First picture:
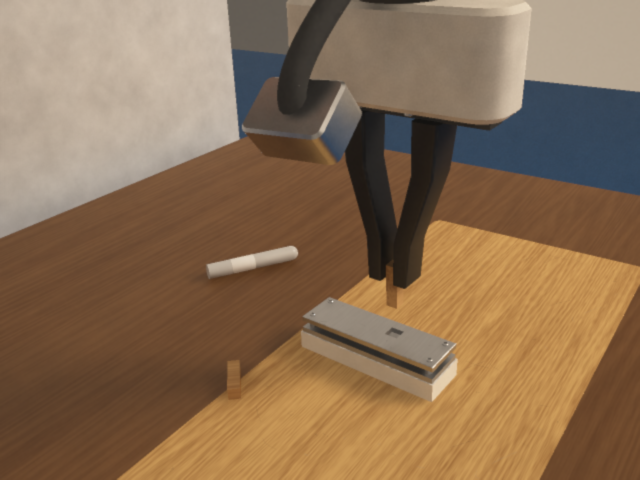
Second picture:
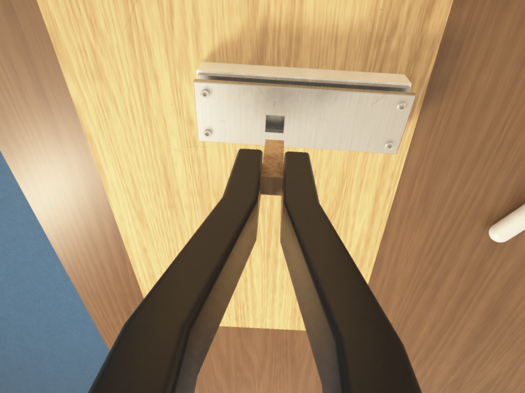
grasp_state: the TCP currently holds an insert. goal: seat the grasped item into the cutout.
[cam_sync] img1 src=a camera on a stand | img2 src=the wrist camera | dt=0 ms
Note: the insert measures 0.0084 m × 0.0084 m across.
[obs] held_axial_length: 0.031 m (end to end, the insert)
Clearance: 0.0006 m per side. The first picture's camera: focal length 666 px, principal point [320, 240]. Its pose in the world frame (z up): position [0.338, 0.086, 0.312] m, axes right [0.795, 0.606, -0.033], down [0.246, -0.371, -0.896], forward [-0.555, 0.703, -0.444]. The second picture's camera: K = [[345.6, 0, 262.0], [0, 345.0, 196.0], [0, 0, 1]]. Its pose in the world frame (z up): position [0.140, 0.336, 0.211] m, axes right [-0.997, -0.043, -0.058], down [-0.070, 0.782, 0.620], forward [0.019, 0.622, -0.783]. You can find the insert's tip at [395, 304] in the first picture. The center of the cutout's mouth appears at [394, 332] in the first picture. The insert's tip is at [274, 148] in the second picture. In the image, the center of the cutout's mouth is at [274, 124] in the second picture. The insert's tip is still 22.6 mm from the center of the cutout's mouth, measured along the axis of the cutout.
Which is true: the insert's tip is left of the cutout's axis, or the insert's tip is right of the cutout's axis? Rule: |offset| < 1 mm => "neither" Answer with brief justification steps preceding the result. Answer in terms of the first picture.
Tip at [395, 304], cutout at [394, 332]
Gap along the axis ≈ 22.6 mm
Pushed straight in, it lands at [394, 332]
Its miss has a component of 0.1 px right
Scale that way ≈ 1.46 px/mm
Offset = 0.1 / 1.46 = 0.1 mm
Final answer: neither
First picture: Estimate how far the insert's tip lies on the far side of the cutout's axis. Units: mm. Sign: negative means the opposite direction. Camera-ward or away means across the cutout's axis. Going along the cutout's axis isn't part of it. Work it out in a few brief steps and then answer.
The first picture: tip at [395, 304], cutout at [394, 332]
The second picture: tip at [274, 148], cutout at [274, 124]
Let g be the gap along the axis, d the offset away from the first picture's camera, and s the offset to the right in the first picture
s ≈ 0.1 mm
In the first picture it looks 19.2 mm out along the axis: 0.83 g + 0.56 d = 19.2
In the second picture it looks 0.4 mm across the axis (right is positive): 0.51 d - 0.86 s = 0.4
Solving: g = 22.5 mm, d = 1.0 mm
Final answer: +1.0
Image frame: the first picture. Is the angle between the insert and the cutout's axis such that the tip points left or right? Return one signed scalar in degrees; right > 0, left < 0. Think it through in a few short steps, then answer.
Tip at [395, 304]
10 mm back along its center line: [395, 291]
If it were straight, that would be at [395, 291]
The difference has a component of 0.3 px left
At about 1.51 px/mm, that's 0.3 / 1.51 = 0.2 mm
Its back end leans asin(0.2 / 10) = 1° that way, so its tip points right
Final answer: +1
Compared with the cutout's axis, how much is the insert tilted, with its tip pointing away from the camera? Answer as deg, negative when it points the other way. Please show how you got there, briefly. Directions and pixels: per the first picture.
If it were straight, the insert would be seen about 58° from end-on
It's seen about 56° from end-on
Its back end leans 58 - 56 = 2° towards the camera, so its tip points away from the camera
Final answer: +2
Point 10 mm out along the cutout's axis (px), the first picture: [394, 320]
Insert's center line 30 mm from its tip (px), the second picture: [271, 184]
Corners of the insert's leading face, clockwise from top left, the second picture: [265, 139], [284, 140], [282, 156], [264, 155]
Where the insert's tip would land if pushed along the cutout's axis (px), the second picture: [275, 125]
